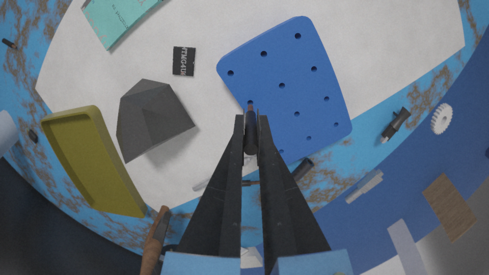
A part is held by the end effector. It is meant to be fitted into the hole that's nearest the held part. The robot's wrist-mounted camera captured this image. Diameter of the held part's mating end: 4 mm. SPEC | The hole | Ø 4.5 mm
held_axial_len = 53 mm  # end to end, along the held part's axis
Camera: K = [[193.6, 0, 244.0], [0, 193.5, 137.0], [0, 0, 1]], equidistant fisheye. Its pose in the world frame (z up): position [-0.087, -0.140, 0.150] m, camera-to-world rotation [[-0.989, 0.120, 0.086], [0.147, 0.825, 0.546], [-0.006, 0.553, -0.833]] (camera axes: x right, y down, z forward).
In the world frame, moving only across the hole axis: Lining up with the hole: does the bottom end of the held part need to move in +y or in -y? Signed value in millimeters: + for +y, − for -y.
-1.3
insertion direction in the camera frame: [0.01, -0.55, 0.83]
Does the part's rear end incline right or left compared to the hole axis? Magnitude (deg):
left, 1°
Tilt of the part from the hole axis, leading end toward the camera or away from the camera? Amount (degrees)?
away, 1°
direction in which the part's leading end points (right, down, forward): [0.02, -0.53, 0.84]
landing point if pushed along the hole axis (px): (250, 104)
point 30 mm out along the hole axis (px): (251, 122)
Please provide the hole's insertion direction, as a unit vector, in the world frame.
[0.00, 0.00, -1.00]
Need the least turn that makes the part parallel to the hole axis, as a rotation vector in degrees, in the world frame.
[-1, -1, 0]
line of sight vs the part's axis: 23°
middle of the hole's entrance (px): (250, 102)
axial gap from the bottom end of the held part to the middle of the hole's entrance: 4.2 mm
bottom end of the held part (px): (250, 106)
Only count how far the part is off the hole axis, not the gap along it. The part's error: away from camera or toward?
Away from the camera.
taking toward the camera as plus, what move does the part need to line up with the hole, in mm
+1.3 mm
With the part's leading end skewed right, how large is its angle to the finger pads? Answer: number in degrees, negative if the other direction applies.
+1
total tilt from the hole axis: 2°
